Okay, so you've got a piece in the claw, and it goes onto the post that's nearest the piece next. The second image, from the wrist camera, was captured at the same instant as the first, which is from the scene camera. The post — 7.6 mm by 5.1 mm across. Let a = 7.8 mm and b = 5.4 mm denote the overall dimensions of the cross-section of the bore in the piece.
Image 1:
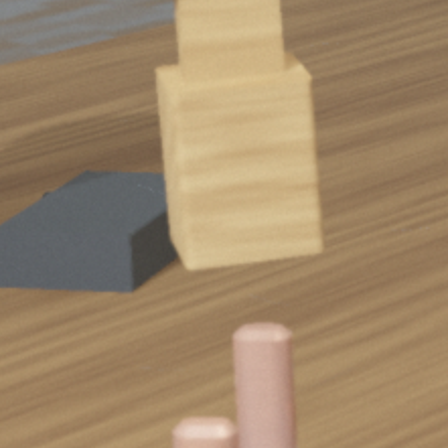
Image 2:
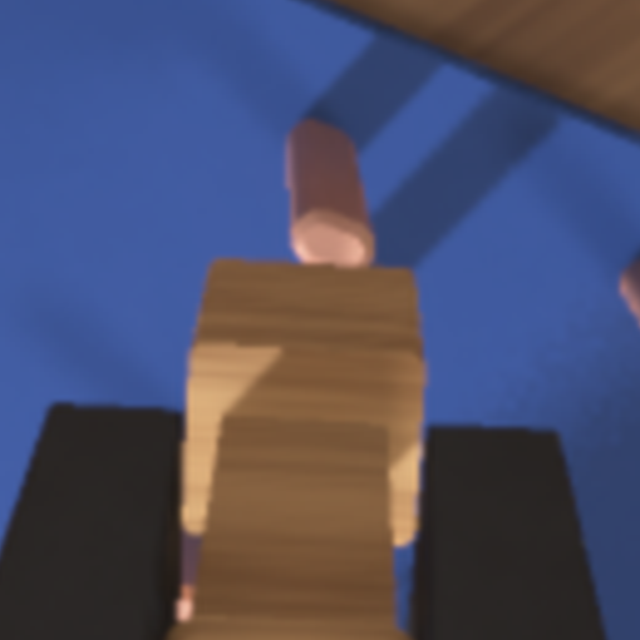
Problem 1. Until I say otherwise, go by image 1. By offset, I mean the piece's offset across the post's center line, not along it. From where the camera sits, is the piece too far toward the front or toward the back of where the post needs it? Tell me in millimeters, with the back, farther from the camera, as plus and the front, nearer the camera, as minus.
-5.9 mm

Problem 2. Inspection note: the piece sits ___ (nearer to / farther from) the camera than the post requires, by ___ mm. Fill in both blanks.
Nearer to, 5.9 mm

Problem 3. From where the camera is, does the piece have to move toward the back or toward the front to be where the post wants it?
back

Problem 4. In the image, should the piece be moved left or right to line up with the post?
Right

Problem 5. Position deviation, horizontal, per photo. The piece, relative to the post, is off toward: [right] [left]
Left

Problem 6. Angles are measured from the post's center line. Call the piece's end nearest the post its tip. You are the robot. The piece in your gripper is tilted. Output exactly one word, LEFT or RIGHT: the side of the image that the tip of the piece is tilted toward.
RIGHT

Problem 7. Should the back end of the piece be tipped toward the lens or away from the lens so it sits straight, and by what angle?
Away from the lens, 3°

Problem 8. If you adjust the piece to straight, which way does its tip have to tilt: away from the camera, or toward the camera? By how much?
Toward the camera, 3 degrees
